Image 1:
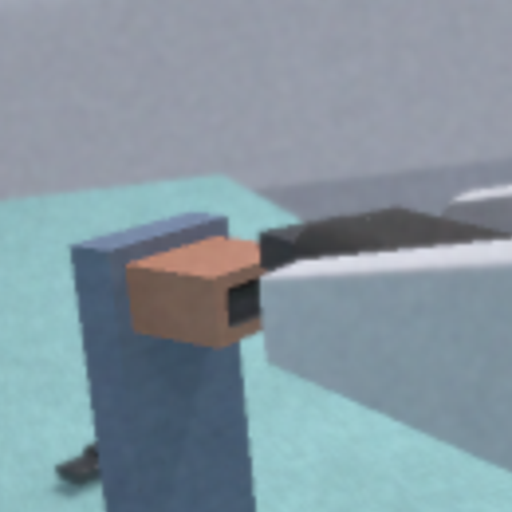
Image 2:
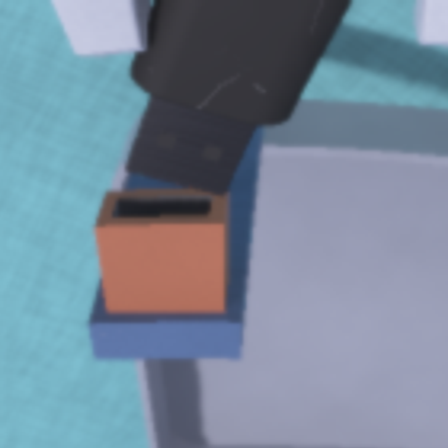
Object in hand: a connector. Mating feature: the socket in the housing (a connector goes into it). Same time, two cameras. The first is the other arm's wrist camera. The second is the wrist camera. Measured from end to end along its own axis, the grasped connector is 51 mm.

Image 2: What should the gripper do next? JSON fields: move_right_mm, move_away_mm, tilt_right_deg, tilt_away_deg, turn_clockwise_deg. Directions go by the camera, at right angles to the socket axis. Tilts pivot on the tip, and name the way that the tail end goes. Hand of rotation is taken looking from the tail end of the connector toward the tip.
{"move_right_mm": -1.9, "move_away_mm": 9.5, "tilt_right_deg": -19, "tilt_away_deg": 4, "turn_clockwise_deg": 0}
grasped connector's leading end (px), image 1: (303, 240)
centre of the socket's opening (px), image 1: (262, 296)
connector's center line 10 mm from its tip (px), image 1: (347, 254)
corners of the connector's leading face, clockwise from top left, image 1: (256, 231), (344, 214), (347, 249), (259, 268)
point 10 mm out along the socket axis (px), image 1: (323, 306)
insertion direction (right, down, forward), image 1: [-0.85, -0.11, 0.51]
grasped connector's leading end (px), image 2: (176, 175)
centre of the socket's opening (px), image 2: (162, 206)
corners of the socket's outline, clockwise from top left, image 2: (117, 197), (213, 195), (209, 216), (110, 218)
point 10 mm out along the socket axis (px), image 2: (158, 143)
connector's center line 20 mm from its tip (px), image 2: (236, 34)
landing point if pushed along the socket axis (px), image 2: (180, 244)
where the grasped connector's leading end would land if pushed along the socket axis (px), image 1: (237, 232)
